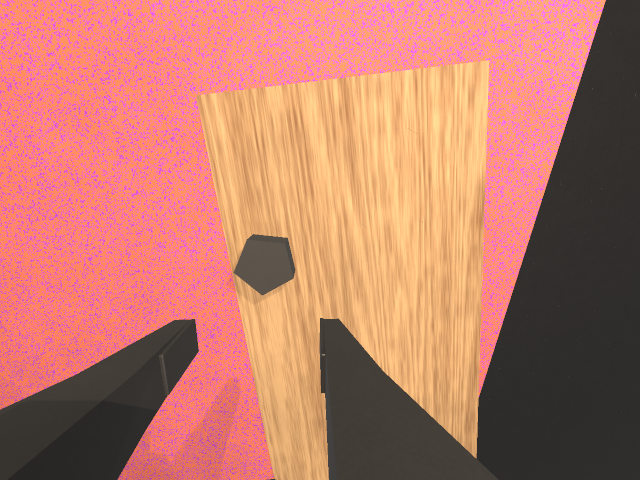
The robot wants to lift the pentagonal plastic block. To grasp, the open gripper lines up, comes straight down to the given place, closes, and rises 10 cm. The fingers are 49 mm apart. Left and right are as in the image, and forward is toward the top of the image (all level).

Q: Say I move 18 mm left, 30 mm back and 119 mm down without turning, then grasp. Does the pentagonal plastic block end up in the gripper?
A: No

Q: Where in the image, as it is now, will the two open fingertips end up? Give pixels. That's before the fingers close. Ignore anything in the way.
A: (240, 285) and (296, 285)

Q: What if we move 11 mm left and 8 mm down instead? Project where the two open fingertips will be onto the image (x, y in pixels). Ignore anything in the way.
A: (179, 324) and (293, 323)

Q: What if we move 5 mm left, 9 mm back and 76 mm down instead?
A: (240, 282) and (310, 282)

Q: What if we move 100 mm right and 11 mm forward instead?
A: (446, 306) and (566, 305)

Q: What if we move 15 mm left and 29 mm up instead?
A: (101, 393) and (271, 391)

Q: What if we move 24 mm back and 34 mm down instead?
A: (229, 337) and (318, 336)

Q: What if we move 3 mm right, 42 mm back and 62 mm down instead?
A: (250, 336) and (322, 336)
